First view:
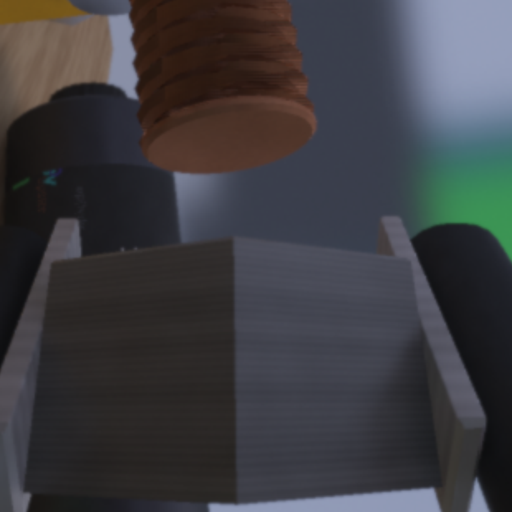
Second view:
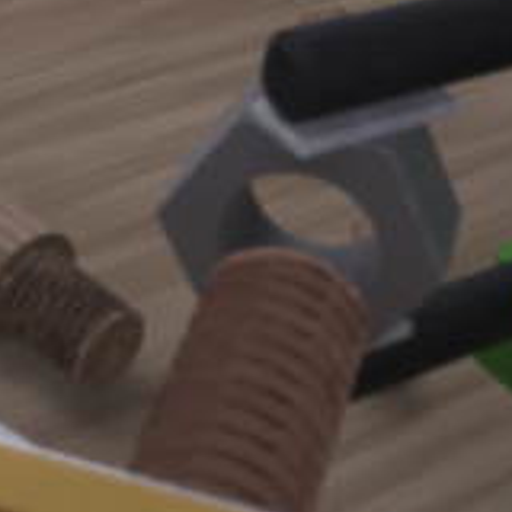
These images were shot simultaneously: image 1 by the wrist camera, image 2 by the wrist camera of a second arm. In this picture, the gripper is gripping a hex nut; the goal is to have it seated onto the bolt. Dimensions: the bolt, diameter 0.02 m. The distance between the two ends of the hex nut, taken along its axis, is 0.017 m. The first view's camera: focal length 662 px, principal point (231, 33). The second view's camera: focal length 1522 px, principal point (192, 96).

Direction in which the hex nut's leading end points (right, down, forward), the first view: [-0.01, -0.87, 0.50]
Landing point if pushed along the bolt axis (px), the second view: (269, 318)
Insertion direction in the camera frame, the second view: [-0.29, 0.55, -0.78]
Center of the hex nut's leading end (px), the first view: (230, 277)
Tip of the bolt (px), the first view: (230, 145)
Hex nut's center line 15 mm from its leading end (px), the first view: (231, 452)
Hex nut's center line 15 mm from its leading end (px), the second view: (320, 186)
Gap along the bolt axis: 13 mm
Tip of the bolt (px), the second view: (286, 310)
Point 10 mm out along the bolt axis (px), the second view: (306, 254)
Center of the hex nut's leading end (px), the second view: (296, 246)
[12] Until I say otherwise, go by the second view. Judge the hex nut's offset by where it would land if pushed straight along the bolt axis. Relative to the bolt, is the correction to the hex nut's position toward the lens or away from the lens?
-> Toward the lens
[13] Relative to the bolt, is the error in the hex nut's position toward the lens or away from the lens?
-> Away from the lens
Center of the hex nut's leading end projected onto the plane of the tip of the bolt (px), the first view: (213, 153)
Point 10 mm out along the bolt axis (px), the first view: (244, 237)
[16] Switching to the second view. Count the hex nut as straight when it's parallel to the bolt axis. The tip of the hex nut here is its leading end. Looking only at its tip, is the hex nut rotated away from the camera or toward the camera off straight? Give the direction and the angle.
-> Toward the camera, 7.7°
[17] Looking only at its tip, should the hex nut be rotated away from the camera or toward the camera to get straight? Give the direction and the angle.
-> Away from the camera, 7.7°
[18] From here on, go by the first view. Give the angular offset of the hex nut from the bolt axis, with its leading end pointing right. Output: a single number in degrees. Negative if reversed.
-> +7.7
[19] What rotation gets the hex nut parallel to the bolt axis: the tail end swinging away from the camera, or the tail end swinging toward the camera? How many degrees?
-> Toward, 0.2°
